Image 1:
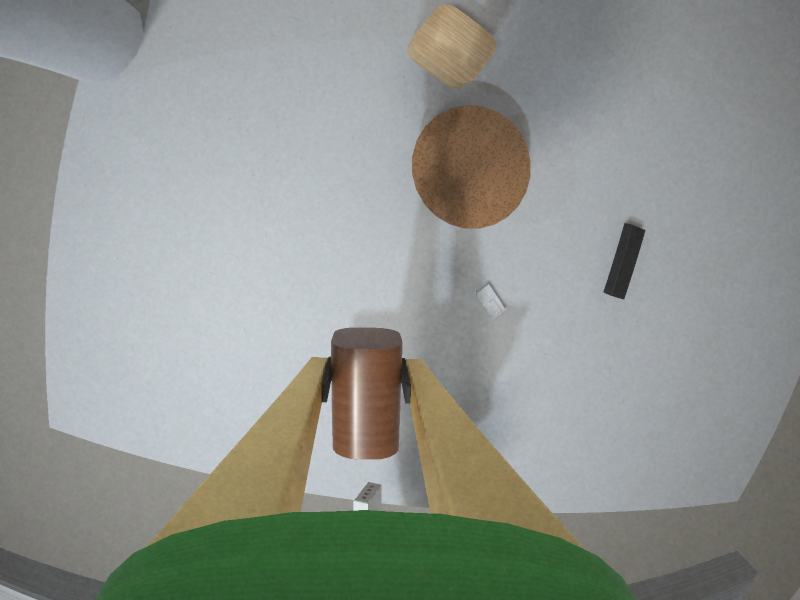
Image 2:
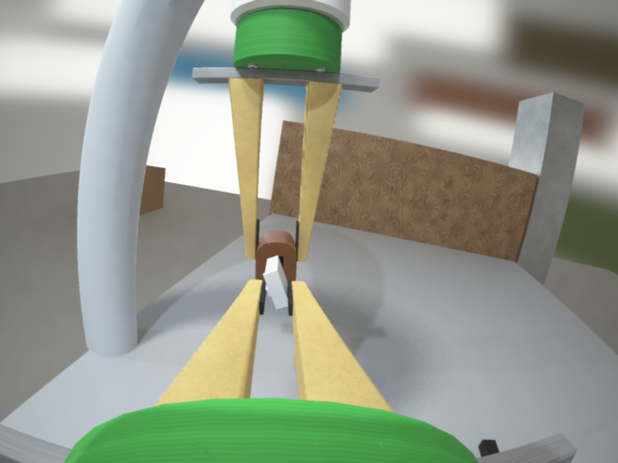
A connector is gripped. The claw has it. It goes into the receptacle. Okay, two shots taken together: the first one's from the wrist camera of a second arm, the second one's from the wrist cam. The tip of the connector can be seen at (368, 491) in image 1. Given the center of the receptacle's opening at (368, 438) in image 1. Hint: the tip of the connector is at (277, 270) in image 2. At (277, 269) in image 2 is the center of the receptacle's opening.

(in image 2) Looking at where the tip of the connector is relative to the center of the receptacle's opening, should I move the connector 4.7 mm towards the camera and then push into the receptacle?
No. That move goes the wrong way. Turn the connector 21.2° clockwise, as seen from its rear end. Shift the connector 4.7 mm away from the camera. Then guide it straight in.
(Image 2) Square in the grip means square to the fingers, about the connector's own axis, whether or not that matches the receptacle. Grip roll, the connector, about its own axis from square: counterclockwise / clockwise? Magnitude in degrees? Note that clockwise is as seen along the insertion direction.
Counterclockwise, 21.2°
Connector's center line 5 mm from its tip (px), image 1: (367, 504)
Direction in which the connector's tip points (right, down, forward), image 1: [0.03, -0.99, -0.14]
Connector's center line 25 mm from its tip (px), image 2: (276, 287)
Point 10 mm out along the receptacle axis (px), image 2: (277, 275)
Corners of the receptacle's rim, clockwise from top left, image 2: (272, 255), (283, 256), (282, 282), (271, 282)
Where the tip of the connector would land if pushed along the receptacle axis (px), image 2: (277, 260)
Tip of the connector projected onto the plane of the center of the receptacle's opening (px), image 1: (368, 445)
